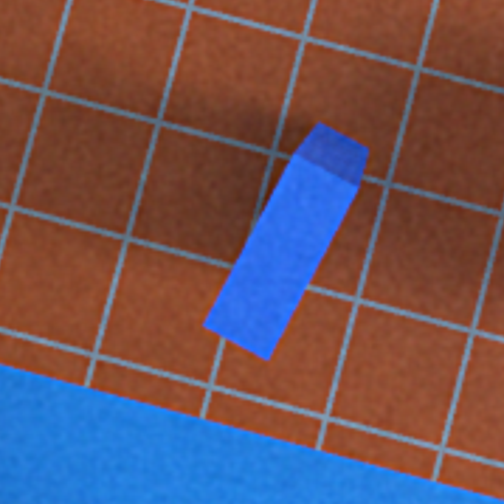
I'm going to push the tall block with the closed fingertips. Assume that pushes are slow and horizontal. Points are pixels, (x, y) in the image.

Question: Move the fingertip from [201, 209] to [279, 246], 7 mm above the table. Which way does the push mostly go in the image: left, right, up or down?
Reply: right

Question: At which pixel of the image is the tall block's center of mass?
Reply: [296, 226]

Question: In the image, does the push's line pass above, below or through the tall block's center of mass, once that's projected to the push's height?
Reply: Below it

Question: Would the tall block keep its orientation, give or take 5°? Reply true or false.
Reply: false
